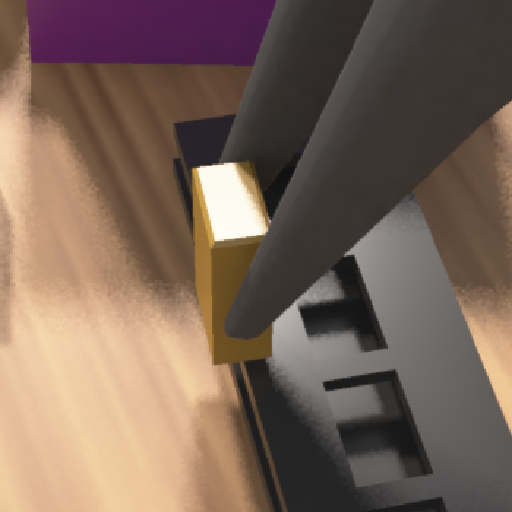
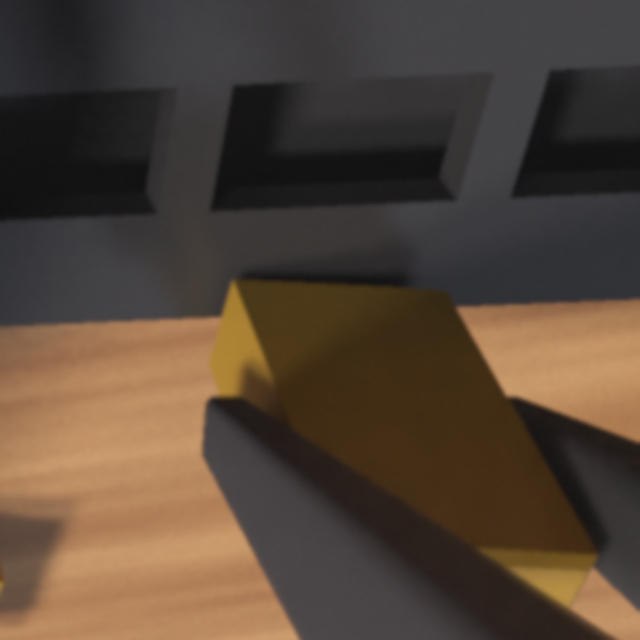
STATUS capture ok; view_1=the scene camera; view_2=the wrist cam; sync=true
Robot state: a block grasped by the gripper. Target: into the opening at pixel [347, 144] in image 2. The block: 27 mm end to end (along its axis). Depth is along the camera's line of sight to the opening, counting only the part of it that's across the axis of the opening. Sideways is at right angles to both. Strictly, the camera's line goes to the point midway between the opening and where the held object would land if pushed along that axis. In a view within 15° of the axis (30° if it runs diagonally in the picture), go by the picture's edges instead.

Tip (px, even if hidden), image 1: (232, 324)
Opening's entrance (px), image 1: (335, 306)
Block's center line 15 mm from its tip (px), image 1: (232, 257)
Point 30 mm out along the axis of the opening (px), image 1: (354, 178)
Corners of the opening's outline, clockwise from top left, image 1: (284, 265), (354, 254), (388, 348), (315, 360)
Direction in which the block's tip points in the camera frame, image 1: [0.01, 0.68, 0.73]
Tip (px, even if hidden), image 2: (321, 321)
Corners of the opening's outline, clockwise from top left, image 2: (232, 84), (494, 72), (457, 201), (209, 212)
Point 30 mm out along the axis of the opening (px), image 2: (560, 432)
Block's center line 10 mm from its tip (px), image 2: (363, 412)
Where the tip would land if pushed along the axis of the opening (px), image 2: (317, 314)
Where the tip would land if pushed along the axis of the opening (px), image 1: (232, 327)

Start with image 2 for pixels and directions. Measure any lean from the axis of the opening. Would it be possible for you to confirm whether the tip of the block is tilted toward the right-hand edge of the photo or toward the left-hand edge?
It is tilted toward the right-hand edge.

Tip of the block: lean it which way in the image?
Left

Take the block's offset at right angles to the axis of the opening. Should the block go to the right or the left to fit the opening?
It should go to the right.

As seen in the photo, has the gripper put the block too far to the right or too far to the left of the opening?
It has put it too far to the left.

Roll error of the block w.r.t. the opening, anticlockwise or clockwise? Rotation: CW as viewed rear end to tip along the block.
Clockwise

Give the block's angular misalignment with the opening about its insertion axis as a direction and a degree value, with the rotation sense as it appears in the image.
clockwise 3 deg

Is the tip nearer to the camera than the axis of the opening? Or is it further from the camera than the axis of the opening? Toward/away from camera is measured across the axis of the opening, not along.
Further

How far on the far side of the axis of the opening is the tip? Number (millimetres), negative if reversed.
14
